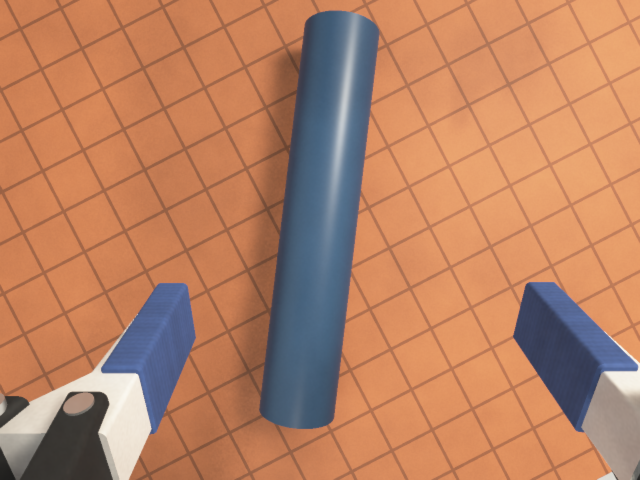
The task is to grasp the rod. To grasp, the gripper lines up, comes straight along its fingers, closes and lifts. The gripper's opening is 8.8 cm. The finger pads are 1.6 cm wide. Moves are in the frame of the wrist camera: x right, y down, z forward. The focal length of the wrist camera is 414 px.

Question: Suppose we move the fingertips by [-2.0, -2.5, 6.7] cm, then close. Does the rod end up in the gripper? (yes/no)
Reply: yes

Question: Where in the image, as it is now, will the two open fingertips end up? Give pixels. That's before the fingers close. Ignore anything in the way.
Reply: [195, 227] and [398, 227]

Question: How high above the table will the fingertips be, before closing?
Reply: 2.3 cm

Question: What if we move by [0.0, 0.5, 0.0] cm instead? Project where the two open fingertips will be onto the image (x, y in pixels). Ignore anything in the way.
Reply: [192, 328] and [518, 327]

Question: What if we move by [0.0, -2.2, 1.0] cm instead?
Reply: [203, 230] and [501, 229]
